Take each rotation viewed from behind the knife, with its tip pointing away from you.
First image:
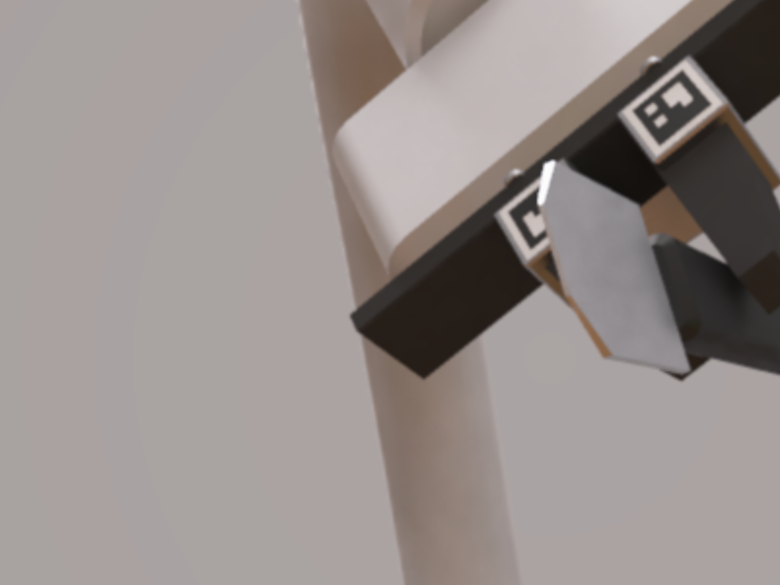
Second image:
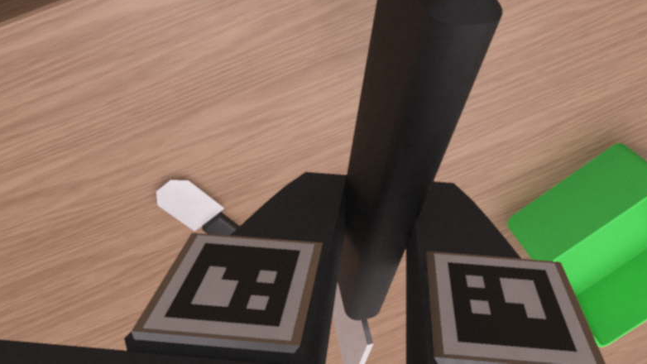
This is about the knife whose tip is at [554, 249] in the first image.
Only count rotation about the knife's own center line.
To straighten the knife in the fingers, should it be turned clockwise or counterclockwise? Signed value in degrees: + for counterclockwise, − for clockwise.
-19
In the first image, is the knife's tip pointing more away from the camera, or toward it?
toward
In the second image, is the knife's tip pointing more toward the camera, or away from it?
away
